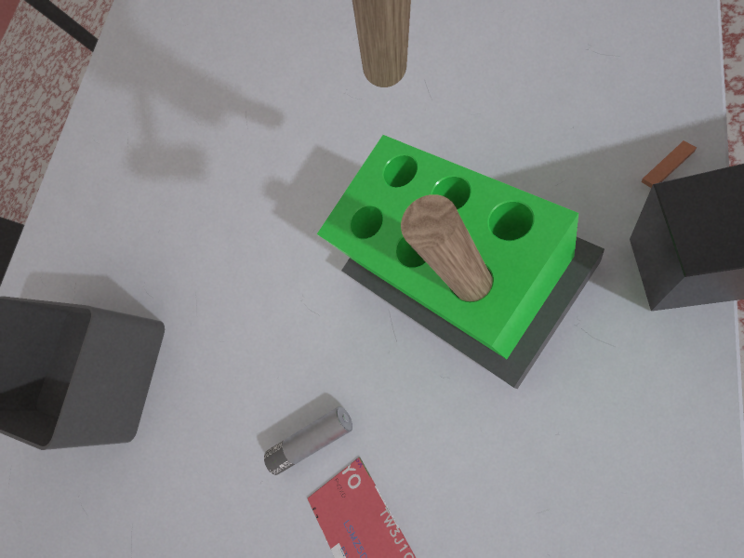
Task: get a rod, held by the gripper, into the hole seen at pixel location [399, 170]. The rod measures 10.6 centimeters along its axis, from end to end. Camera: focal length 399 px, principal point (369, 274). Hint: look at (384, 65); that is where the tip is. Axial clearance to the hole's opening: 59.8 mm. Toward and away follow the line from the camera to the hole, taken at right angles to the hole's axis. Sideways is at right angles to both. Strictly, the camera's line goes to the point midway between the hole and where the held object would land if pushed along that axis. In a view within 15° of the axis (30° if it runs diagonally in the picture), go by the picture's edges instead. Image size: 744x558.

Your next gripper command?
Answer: Tilt the rod's rear end 10° to the left and 26° further from the camera, pivoting on its tip. Shift the rod 19.1 mm to the left and 5.1 mm nearer to the camera. Then guide it straight in.
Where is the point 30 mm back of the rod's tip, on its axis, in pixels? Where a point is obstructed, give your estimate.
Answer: (382, 21)
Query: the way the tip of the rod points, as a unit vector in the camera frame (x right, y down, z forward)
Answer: [0.06, -0.02, 1.00]
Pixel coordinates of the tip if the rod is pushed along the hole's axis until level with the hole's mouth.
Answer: (425, 144)
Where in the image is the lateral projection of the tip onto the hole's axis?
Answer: (351, 99)
